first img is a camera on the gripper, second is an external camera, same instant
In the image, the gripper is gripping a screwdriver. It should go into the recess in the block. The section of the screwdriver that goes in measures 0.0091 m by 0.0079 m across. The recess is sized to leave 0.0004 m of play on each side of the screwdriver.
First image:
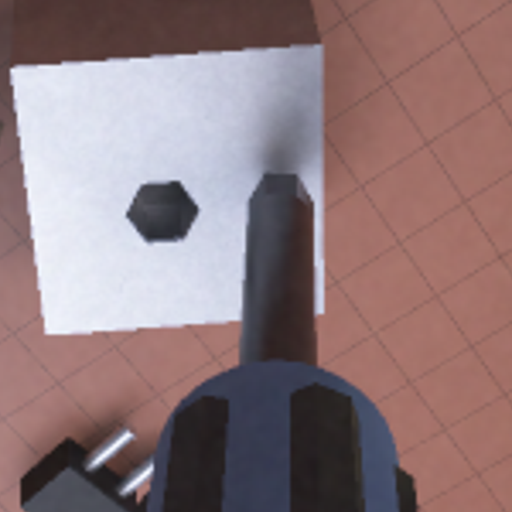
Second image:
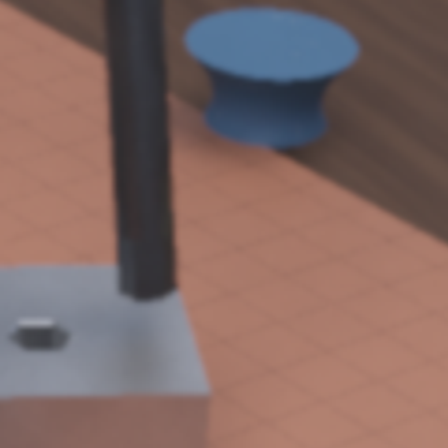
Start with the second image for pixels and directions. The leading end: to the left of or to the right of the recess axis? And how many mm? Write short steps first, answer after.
Leading end at (148, 294), recess at (40, 335)
Gap along the axis ≈ 5.0 mm
Pushed straight in, it lands at (146, 323)
Its miss has a component of 105.5 px to the right
Scale that way ≈ 6.68 px/mm
Offset = 105.5 / 6.68 = 15.8 mm
So: right, 15.8 mm
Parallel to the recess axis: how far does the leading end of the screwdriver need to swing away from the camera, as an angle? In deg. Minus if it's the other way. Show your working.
If it were straight, the screwdriver would be seen about 63° from end-on
It's seen about 70° from end-on
Its rear end leans 70 - 63 = 7° further from the camera, so its leading end points nearer to the camera
So: 7
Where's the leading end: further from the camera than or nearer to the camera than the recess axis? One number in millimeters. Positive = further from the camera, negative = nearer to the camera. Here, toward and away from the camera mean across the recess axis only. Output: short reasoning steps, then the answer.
The second image: leading end at (148, 294), recess at (40, 335)
The first image: leading end at (280, 199), recess at (162, 212)
Let g be the gap along the axis, d the offset away from the second image's camera, and s the offset to the right in the second image
s ≈ 15.8 mm
In the second image it looks 7.0 mm out along the axis: 0.88 g + 0.47 d - 0.01 s = 7.0
In the first image it looks -0.5 mm out along the axis: 0.47 g - 0.87 d + 0.14 s = -0.5
Solving: g = 5.0 mm, d = 5.8 mm
So: 5.8
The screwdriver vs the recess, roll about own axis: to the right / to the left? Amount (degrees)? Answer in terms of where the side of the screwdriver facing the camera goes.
left, 3°
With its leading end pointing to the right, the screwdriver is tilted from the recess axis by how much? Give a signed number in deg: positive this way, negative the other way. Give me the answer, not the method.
6
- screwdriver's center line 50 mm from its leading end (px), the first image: (278, 348)
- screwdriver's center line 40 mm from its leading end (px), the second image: (134, 35)
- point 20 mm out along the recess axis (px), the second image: (46, 214)
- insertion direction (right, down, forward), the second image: [-0.05, 0.86, 0.51]
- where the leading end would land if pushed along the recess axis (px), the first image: (277, 182)
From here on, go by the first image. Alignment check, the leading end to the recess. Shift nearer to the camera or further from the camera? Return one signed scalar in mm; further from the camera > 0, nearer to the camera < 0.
2.1
